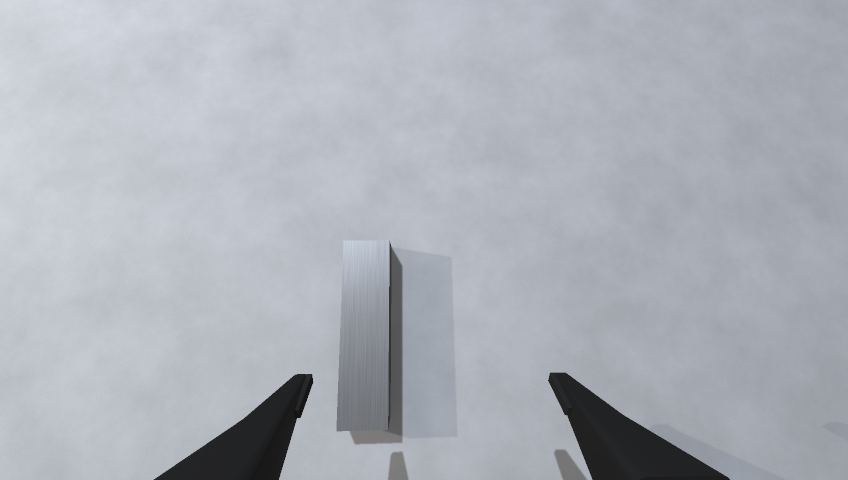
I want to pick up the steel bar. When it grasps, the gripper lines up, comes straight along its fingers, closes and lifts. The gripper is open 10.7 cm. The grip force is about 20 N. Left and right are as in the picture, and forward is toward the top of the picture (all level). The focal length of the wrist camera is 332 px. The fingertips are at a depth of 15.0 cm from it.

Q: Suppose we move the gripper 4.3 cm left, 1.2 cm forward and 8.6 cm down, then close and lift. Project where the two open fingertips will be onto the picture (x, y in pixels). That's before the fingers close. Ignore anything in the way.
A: (287, 336) and (439, 336)

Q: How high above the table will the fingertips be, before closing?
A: 2.4 cm

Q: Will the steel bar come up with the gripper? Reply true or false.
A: true

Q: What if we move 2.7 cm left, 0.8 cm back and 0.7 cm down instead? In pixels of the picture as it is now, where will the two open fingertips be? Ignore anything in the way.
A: (256, 393) and (486, 391)

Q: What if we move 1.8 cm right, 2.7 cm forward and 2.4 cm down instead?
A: (363, 314) and (559, 314)

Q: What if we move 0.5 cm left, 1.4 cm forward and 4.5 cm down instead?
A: (328, 337) and (508, 337)

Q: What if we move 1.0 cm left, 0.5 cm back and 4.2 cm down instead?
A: (316, 373) and (503, 372)

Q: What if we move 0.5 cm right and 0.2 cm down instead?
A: (324, 376) and (556, 375)

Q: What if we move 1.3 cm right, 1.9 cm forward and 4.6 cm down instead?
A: (360, 329) and (537, 329)
